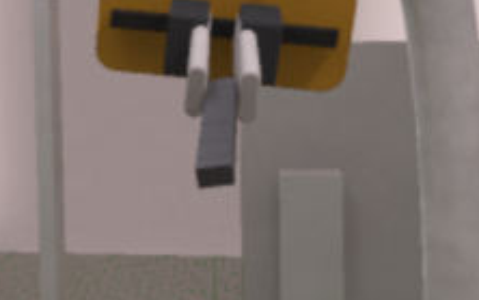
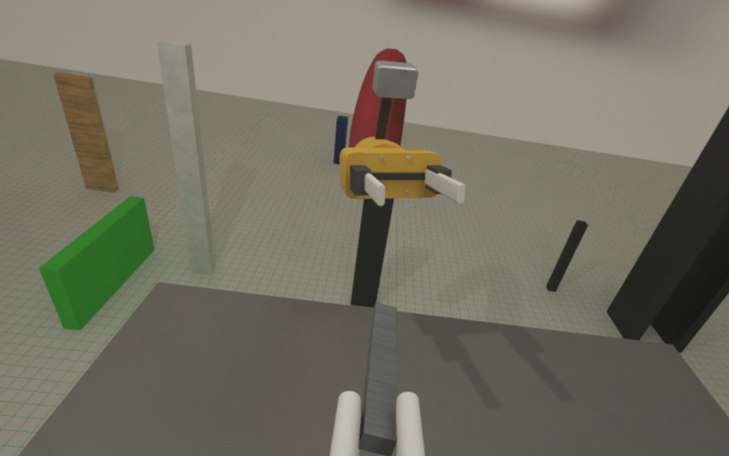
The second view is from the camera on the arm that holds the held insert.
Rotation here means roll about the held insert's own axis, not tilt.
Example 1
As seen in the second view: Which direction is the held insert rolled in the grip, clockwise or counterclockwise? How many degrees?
Clockwise, 16°

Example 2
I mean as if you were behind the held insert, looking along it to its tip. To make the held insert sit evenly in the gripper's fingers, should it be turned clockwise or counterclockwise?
Counterclockwise

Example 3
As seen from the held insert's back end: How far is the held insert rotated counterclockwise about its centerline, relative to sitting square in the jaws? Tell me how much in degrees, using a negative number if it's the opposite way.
-16

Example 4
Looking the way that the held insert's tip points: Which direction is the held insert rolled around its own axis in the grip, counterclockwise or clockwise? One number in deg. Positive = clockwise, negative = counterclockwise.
16
